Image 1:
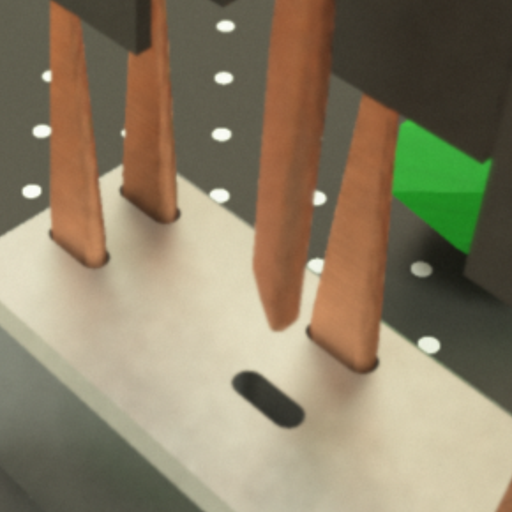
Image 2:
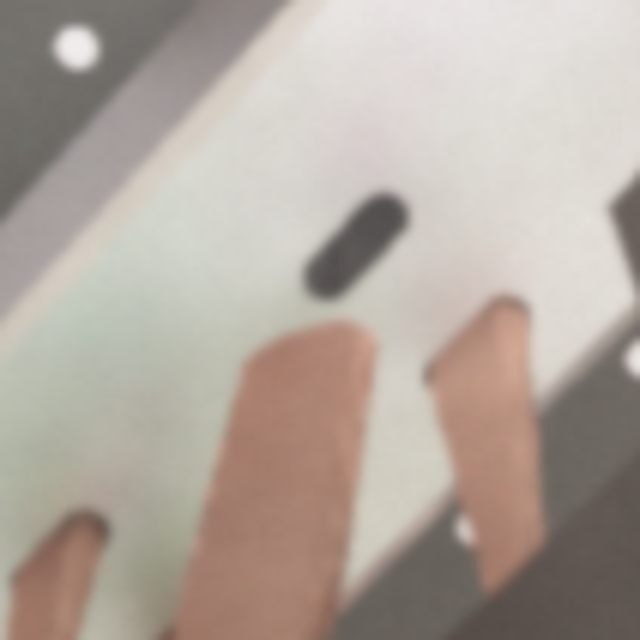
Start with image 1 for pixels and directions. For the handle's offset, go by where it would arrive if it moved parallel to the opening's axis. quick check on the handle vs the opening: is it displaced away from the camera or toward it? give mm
toward the camera, 3.5 mm
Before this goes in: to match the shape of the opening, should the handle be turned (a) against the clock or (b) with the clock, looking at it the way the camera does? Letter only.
a
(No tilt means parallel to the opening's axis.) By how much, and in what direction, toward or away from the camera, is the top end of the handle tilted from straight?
4.9° toward the camera
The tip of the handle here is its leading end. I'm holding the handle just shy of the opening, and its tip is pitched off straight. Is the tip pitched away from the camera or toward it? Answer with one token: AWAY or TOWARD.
AWAY
